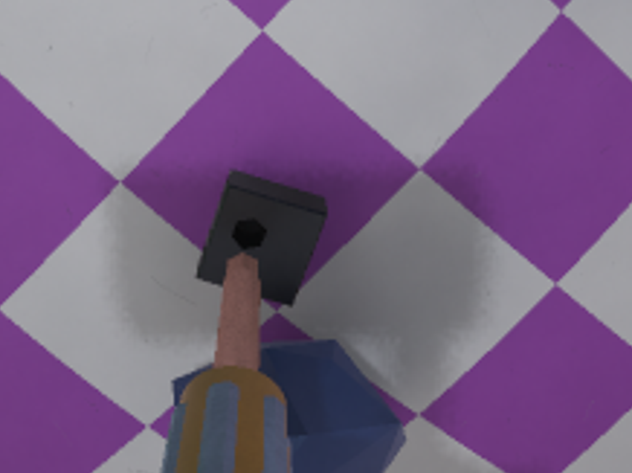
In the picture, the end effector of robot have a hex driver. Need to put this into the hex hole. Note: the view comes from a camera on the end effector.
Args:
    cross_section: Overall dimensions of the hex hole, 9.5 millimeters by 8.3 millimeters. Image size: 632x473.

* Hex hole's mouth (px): (249, 234)
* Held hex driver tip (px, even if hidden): (243, 267)
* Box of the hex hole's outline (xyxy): [231, 218, 266, 249]
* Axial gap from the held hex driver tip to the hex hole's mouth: 13.5 mm
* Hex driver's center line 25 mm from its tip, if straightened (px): (239, 313)
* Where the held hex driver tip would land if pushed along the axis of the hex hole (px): (244, 246)

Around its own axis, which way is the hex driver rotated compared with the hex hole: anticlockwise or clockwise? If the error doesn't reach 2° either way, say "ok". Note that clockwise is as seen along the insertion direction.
Anticlockwise

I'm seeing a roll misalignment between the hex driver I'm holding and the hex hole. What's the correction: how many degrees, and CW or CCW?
18° CW

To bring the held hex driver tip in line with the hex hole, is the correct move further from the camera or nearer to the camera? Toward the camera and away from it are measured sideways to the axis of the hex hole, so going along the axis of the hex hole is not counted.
Nearer

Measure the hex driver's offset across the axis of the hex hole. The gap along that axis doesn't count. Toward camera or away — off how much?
3.8 mm away from the camera.
